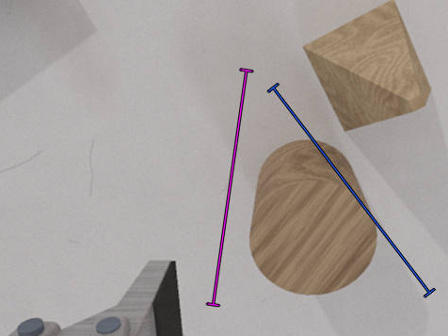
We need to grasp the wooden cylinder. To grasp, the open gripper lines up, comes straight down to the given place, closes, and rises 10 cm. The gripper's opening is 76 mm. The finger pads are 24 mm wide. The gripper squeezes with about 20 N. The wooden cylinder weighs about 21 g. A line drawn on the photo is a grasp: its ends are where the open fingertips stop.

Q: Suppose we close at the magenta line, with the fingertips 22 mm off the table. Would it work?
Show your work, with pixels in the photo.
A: Open fingertips: (213, 304) and (246, 70)
Way in: clear.
The fingers overlap it by 16 mm from their tips.
They only catch its edge, so the first finger pushes it aside.
Answer: No
